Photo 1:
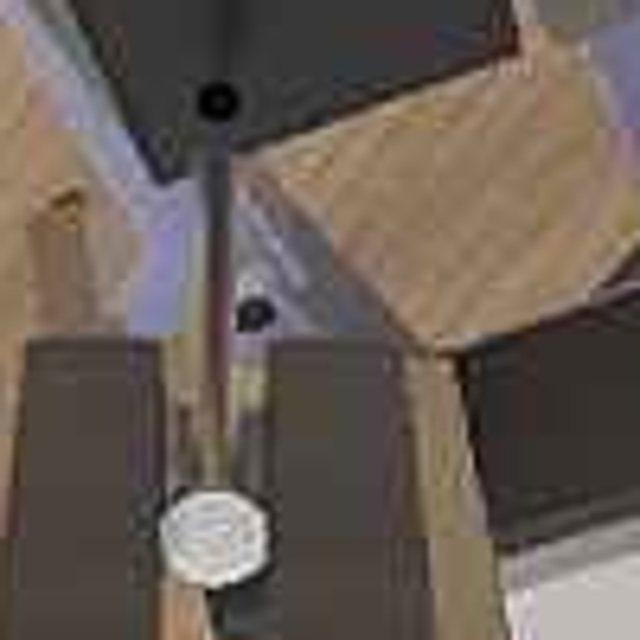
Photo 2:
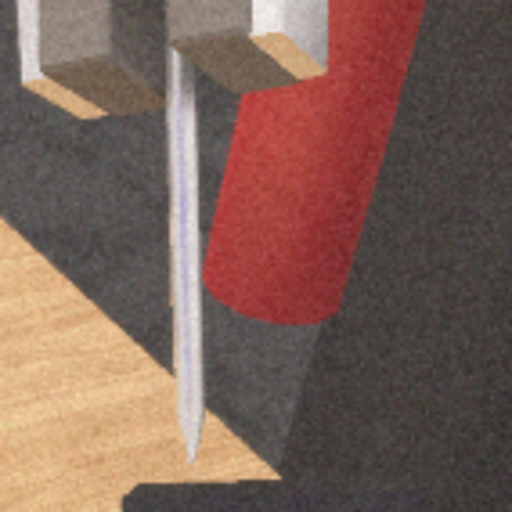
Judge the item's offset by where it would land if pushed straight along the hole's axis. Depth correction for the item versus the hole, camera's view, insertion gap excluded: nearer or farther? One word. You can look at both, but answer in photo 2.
farther
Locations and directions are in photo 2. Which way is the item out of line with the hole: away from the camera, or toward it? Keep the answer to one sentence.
It is out of line toward the camera.
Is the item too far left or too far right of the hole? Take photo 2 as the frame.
left
